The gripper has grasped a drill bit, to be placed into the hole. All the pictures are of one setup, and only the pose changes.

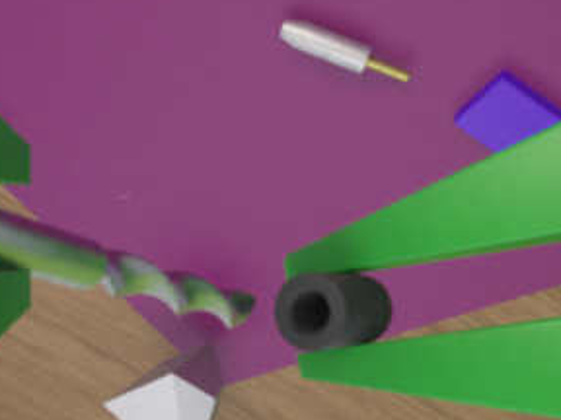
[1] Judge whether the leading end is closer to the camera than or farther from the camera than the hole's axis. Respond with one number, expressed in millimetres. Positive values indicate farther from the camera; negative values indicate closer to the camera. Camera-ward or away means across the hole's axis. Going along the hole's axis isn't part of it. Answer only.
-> +13.8
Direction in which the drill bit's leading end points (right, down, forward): [0.43, 0.20, 0.88]

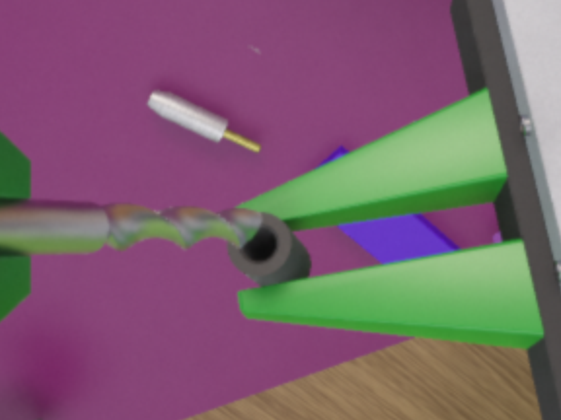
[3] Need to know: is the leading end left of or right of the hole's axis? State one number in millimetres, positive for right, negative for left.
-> +5.0
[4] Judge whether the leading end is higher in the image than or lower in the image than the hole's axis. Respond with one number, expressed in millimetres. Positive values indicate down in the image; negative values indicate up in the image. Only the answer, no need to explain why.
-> +3.6
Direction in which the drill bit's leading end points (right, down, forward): [0.45, 0.00, 0.89]
